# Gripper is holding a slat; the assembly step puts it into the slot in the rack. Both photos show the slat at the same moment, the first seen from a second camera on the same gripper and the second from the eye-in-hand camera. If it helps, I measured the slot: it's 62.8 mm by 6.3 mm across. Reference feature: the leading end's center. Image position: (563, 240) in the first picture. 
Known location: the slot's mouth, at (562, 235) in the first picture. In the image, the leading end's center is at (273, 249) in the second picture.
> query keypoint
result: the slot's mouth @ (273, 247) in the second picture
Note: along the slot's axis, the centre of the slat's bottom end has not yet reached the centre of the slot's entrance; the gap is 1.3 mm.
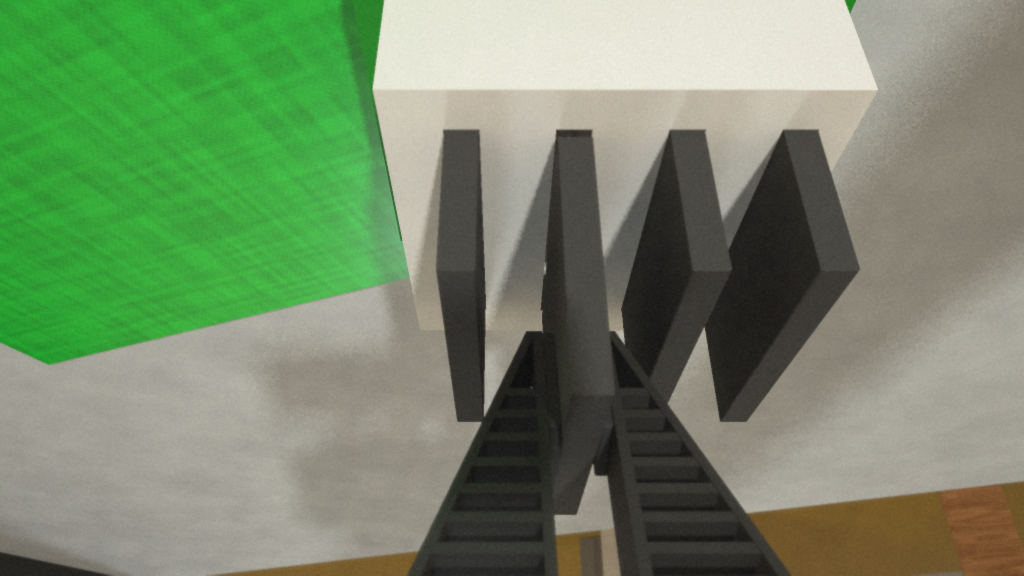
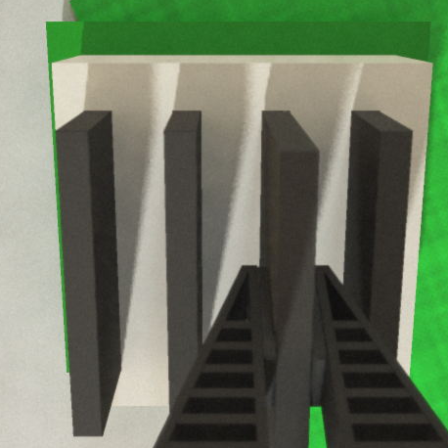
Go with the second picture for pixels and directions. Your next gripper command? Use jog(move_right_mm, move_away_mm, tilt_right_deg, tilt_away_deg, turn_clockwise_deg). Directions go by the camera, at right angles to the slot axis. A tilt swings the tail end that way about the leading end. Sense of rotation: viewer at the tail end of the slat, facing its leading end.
jog(0.1, 0.0, 0, 0, 0)
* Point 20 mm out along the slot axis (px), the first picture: (566, 319)
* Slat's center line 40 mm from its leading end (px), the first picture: (572, 423)
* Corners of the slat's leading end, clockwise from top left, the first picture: (558, 135), (593, 135), (566, 314), (541, 314)
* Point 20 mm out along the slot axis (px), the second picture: (280, 277)
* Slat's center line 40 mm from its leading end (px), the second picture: (290, 318)
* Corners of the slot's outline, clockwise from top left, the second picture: (261, 110), (290, 110), (284, 371), (257, 371)
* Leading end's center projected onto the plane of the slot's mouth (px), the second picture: (272, 247)
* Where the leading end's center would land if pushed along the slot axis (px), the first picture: (562, 235)
